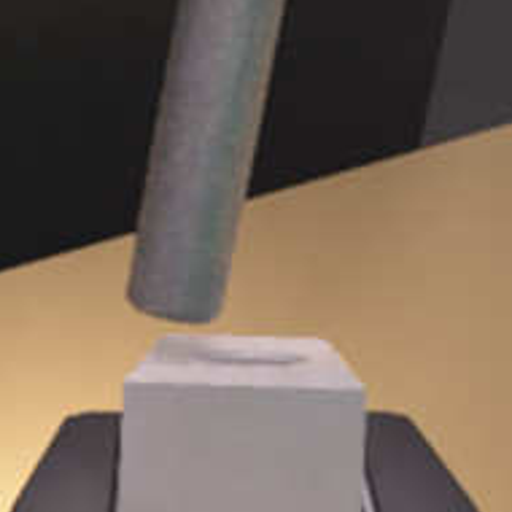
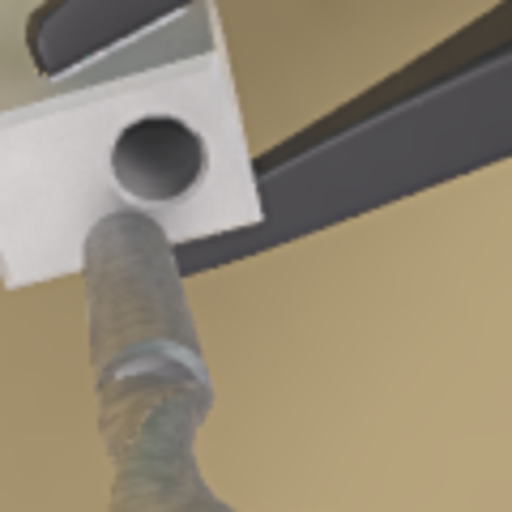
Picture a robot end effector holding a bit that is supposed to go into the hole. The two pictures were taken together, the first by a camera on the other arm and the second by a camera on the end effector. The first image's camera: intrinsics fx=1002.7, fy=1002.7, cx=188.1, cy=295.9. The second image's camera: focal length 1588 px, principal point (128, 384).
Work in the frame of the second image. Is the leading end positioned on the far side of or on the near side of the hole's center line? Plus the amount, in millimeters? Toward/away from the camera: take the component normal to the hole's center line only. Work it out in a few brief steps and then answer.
The second image: leading end at (126, 251), hole at (156, 162)
The first image: leading end at (171, 314), hole at (249, 357)
Let g be the gap along the axis, d the offset away from the second image's camera, and s the offset to the right in the second image
s ≈ -4.4 mm
In the second image it looks 10.5 mm out along the axis: 0.39 g + 0.92 d + 0.03 s = 10.5
In the first image it looks 4.4 mm out along the axis: 0.99 g + 0.03 d - 0.12 s = 4.4
Solving: g = 3.6 mm, d = 10.0 mm
Answer: Far side, 10.0 mm
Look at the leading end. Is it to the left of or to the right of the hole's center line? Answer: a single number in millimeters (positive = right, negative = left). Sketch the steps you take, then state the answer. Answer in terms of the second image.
Leading end at (126, 251), hole at (156, 162)
Gap along the axis ≈ 3.7 mm
Pushed straight in, it lands at (125, 238)
Its miss has a component of 35.6 px left
Scale that way ≈ 8.16 px/mm
Offset = 35.6 / 8.16 = 4.4 mm
Answer: -4.4
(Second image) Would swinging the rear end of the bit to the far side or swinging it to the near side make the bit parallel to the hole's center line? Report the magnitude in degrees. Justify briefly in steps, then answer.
If it were straight, the bit would be seen about 26° from end-on
It's seen about 16° from end-on
Its rear end leans 26 - 16 = 10° to the near side, so its leading end points to the far side
Answer: Far side, 10 deg
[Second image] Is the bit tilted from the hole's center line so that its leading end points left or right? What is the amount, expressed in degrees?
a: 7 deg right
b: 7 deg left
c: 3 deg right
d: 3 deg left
d
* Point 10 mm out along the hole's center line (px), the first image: (252, 261)
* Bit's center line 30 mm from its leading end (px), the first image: (223, 40)
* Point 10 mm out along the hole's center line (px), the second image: (159, 195)
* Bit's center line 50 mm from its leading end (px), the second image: (154, 395)
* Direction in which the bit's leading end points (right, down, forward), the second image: [-0.05, -0.34, 0.94]
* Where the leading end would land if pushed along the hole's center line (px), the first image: (170, 347)
